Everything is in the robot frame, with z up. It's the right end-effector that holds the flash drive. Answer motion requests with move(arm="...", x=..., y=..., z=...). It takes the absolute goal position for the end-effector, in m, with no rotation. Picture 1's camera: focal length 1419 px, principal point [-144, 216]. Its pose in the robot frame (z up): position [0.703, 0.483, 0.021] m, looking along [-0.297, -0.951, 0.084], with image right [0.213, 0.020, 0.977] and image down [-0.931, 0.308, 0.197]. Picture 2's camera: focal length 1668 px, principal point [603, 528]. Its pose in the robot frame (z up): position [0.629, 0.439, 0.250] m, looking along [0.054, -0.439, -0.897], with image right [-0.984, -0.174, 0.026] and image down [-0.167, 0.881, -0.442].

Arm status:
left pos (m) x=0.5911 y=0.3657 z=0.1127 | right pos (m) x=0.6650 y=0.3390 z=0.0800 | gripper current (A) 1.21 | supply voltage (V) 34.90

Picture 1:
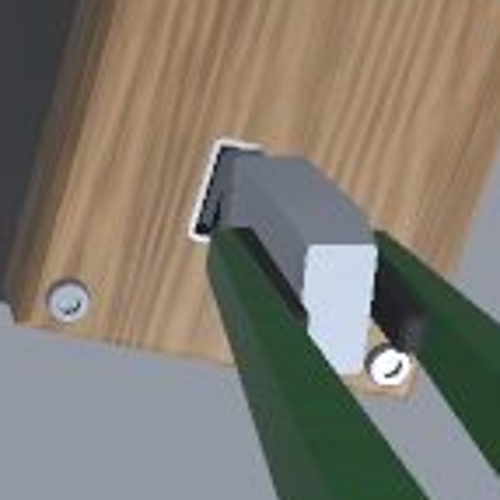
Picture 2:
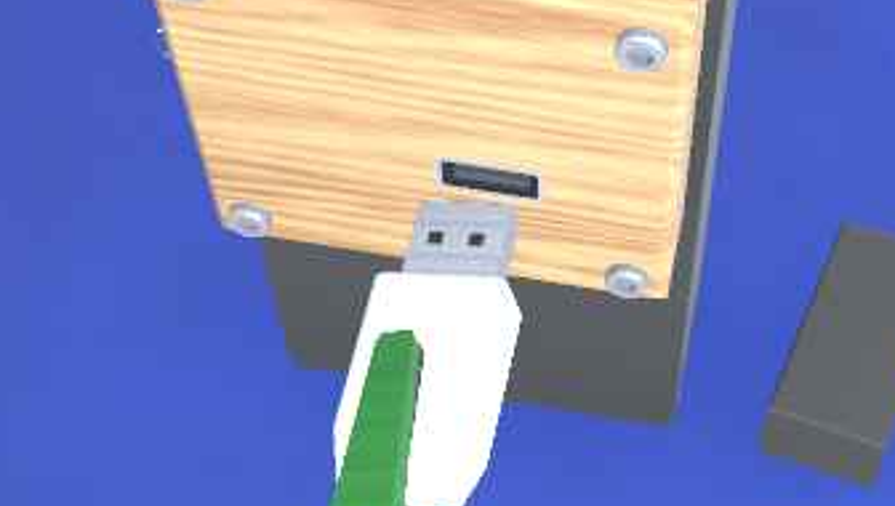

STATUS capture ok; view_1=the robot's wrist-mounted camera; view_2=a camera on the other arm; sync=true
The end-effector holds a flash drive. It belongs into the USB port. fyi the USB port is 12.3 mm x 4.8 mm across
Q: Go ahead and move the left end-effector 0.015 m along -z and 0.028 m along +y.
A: move(arm="left", x=0.5911, y=0.3937, z=0.0977)

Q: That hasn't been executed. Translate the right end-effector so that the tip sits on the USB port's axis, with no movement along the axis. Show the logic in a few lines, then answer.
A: Now at x=0.6650 y=0.3390 z=0.0800
Move by x=-0.0013 y=0.0000 z=0.0000
x: 0.6650 - 0.0013 = 0.6637
y: 0.3390 + 0.0000 = 0.3390
z: 0.0800 + 0.0000 = 0.0800
Final answer: move(arm="right", x=0.6637, y=0.3390, z=0.0800)
